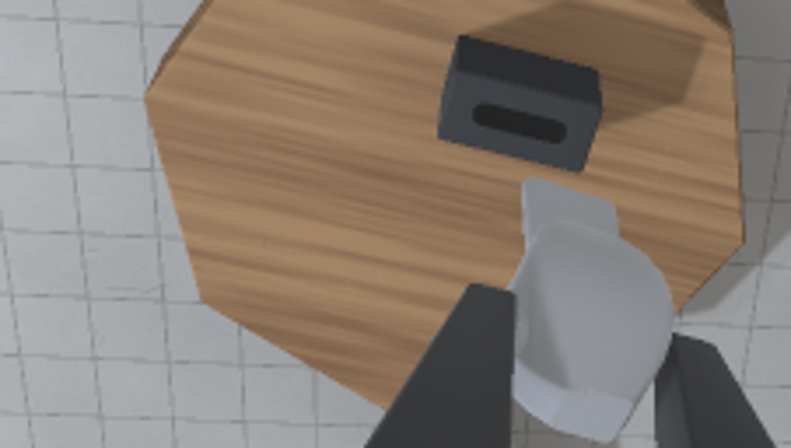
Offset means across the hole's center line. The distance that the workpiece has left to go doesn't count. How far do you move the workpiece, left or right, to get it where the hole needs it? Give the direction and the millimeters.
7.5 mm left
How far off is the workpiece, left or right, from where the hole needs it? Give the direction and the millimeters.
7.5 mm right
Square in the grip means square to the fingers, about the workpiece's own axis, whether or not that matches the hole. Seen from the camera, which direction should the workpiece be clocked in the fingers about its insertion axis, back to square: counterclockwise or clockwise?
counterclockwise
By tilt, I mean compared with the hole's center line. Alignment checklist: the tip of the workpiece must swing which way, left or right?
right
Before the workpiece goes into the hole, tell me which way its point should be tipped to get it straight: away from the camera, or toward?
Away
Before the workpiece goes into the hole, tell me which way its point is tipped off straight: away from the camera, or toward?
Toward
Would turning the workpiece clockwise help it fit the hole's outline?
No.
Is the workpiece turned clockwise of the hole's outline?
Yes.
